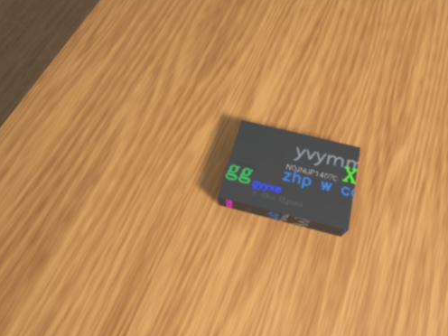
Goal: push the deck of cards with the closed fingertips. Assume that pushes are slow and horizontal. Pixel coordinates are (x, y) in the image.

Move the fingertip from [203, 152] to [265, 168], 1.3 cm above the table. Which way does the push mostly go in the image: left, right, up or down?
right

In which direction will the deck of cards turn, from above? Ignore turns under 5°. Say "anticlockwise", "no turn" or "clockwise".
no turn
